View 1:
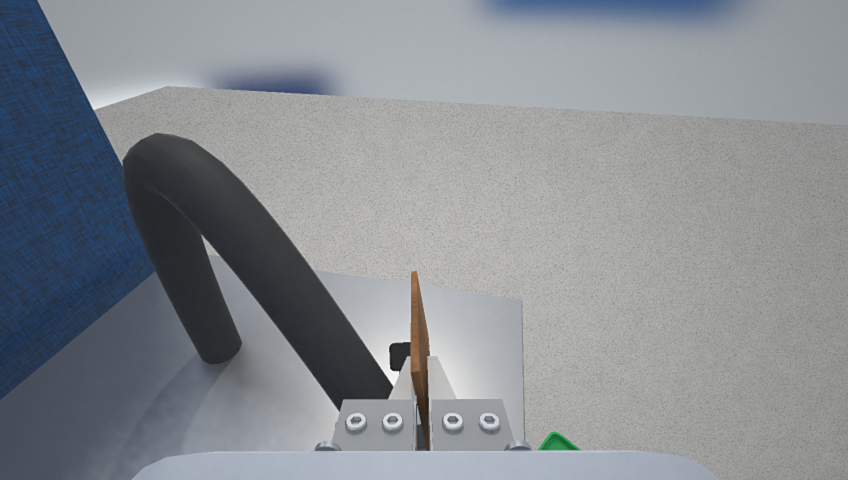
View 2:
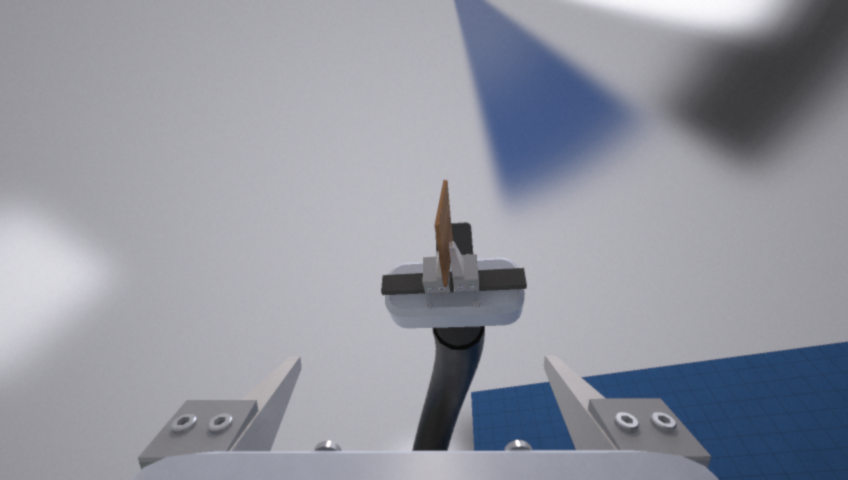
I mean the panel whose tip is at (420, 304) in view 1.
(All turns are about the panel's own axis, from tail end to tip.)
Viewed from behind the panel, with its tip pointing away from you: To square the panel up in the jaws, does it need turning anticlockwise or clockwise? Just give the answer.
clockwise
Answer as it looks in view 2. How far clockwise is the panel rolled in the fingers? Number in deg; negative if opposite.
9
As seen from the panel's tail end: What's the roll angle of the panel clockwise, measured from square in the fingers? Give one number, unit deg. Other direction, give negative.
-9
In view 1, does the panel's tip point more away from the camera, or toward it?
away
